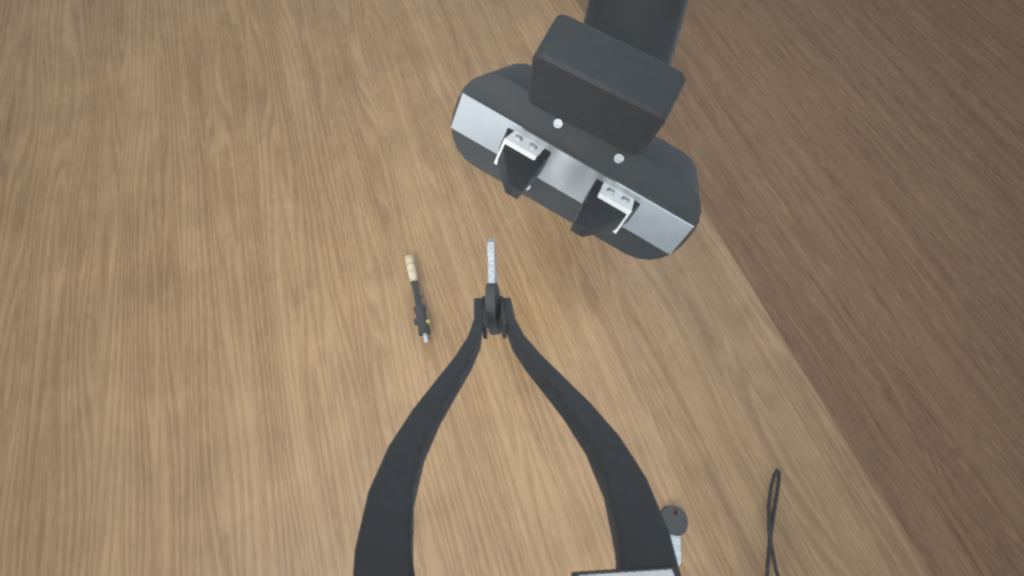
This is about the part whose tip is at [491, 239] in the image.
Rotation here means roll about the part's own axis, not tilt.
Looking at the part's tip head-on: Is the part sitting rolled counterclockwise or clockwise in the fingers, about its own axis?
Clockwise
